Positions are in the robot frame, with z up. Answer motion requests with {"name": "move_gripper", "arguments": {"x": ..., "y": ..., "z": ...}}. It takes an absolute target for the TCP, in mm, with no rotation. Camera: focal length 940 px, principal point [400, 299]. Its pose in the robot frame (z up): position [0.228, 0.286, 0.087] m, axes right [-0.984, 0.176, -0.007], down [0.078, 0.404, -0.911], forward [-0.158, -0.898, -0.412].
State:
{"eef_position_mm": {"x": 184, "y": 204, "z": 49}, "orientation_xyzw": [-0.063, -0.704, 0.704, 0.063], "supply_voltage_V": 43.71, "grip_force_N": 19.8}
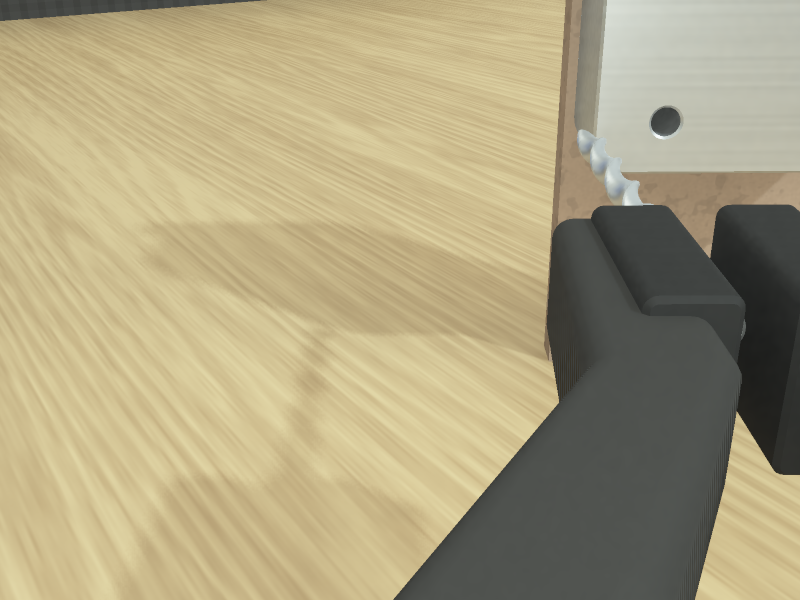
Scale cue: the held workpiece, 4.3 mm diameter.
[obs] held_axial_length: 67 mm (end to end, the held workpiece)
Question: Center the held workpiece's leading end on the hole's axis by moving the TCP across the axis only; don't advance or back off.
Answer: {"name": "move_gripper", "arguments": {"x": 172, "y": 206, "z": 51}}
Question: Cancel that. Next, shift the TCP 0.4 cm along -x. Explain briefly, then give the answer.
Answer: Now at {"x": 184, "y": 204, "z": 49}
Move by {"x": -4, "y": 0, "z": 0}
x: 184 - 4 = 180
y: 204 + 0 = 204
z: 49 + 0 = 49
Final answer: {"name": "move_gripper", "arguments": {"x": 180, "y": 204, "z": 49}}
